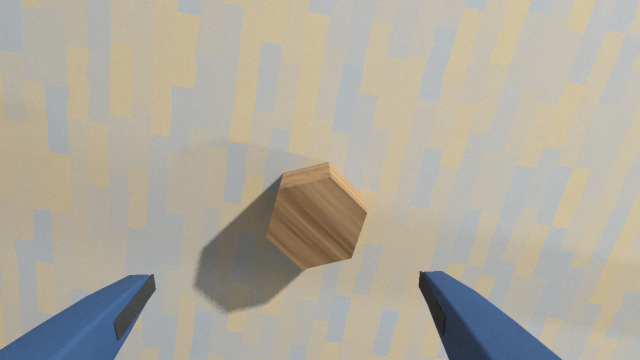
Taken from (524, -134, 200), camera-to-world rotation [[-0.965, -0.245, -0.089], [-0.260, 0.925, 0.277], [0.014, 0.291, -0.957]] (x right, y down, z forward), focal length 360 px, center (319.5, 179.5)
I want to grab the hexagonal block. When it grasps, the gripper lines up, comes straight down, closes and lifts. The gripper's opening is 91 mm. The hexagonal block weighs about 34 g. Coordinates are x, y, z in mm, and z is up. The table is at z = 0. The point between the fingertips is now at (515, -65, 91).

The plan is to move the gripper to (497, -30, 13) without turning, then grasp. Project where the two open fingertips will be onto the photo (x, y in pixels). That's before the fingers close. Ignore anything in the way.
(235, 264) and (391, 262)

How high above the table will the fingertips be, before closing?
13 mm

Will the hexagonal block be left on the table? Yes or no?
Yes
